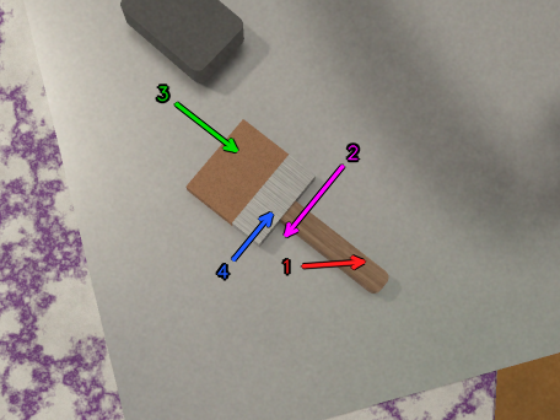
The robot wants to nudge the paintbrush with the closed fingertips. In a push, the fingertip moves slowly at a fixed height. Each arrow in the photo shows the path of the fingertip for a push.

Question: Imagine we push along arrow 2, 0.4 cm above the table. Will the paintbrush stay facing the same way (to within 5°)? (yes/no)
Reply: no

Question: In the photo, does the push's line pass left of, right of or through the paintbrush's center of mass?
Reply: Right of it

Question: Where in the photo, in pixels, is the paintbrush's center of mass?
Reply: (277, 203)

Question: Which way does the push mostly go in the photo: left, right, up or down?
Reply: down

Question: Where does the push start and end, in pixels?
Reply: From (342, 166) to (286, 234)
